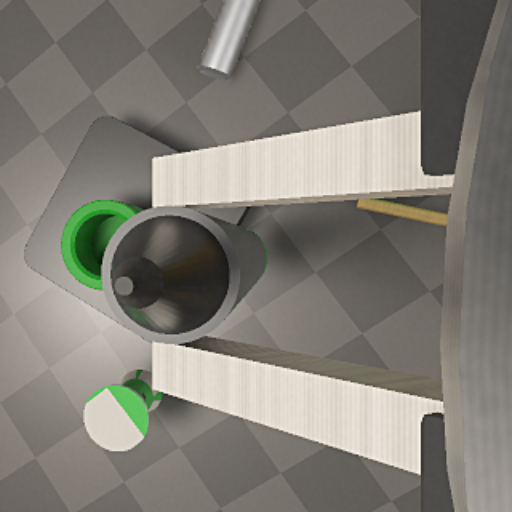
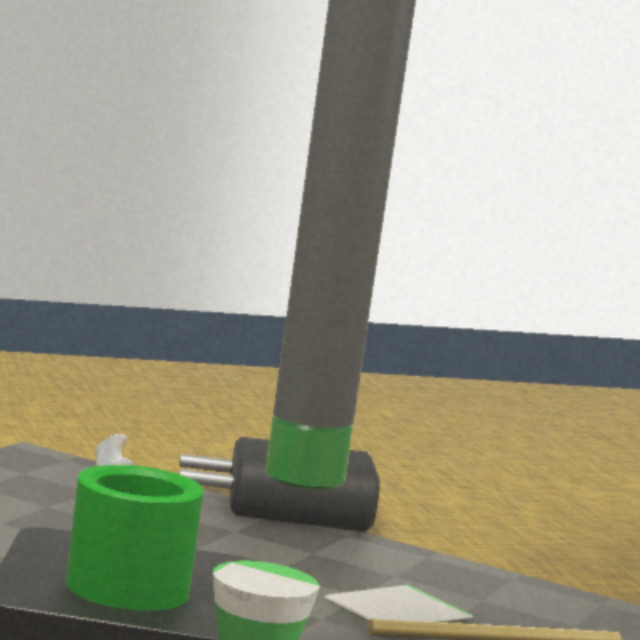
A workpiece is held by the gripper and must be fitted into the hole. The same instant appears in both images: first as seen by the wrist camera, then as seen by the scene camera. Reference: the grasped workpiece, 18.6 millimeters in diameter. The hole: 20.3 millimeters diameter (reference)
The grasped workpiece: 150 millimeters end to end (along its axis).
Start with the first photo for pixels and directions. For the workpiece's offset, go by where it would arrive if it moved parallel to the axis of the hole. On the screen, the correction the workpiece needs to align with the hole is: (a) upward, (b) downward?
(a) upward
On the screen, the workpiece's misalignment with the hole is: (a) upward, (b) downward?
(b) downward
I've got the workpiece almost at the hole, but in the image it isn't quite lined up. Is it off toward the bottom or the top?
bottom
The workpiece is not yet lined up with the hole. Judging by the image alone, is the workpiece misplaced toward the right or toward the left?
Toward the right
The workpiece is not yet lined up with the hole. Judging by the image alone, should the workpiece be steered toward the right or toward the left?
Toward the left
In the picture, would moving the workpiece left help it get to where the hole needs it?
Yes
